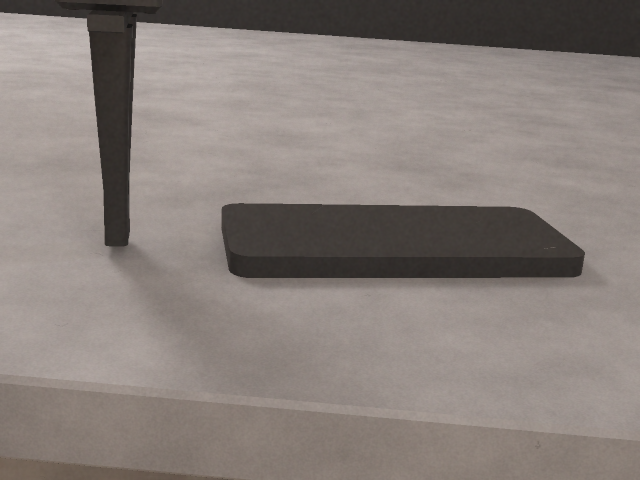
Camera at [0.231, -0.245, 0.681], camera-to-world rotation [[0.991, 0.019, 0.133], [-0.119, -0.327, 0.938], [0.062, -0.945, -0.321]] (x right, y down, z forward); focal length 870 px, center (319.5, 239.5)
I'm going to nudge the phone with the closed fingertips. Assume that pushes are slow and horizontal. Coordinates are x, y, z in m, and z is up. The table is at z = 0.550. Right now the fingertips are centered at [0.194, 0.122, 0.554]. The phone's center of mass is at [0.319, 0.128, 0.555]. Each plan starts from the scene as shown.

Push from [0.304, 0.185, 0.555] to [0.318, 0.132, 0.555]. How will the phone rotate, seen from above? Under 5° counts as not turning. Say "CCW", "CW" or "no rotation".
no rotation

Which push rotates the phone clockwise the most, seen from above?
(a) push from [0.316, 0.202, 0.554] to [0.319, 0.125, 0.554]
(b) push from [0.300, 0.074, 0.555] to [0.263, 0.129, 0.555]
(b)

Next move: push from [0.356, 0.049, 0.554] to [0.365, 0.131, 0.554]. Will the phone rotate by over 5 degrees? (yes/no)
yes

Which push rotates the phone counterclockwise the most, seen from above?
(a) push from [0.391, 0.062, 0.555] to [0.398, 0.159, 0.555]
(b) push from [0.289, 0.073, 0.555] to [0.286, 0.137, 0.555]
(a)

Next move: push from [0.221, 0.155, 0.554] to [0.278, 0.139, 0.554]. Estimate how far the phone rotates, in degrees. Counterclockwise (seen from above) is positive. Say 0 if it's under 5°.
0

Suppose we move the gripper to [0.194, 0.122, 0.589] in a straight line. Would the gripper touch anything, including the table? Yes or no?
No

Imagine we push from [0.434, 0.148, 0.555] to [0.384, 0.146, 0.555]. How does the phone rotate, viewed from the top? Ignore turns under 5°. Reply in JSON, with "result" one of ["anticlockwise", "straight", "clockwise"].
{"result": "straight"}

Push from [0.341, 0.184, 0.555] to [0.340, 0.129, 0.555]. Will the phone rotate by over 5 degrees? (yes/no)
yes

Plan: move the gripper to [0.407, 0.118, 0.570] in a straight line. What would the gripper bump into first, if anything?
The phone

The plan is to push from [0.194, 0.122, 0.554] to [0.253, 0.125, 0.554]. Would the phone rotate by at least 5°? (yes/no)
no

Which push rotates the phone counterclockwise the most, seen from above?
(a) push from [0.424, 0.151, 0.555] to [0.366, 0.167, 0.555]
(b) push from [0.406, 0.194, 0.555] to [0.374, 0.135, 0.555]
(a)

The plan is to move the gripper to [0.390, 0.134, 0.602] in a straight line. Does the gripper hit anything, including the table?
No.
